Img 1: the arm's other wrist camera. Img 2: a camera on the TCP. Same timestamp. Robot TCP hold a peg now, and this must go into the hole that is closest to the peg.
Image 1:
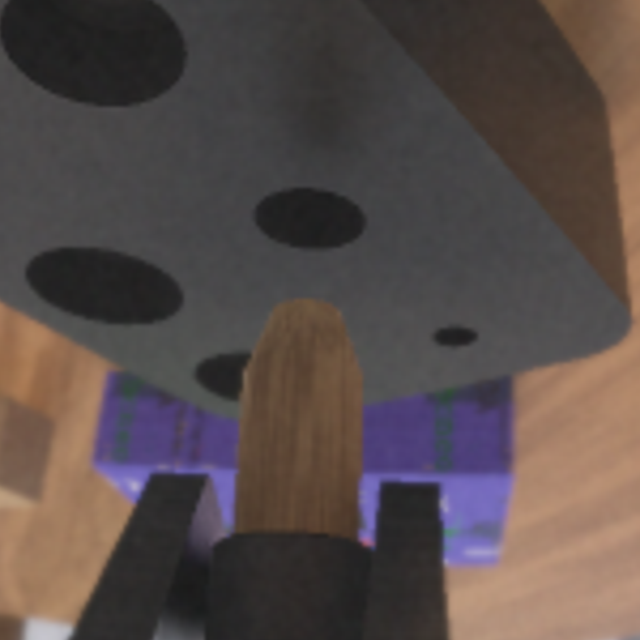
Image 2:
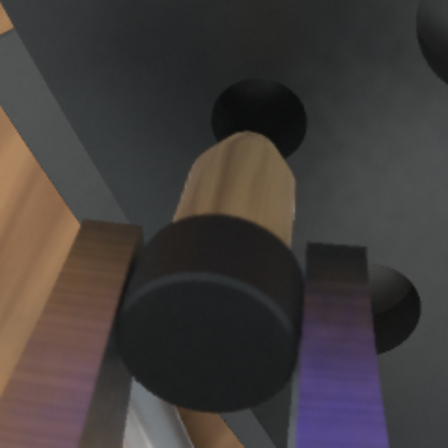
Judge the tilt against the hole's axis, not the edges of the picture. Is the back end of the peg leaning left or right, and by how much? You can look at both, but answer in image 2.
Left, 2°
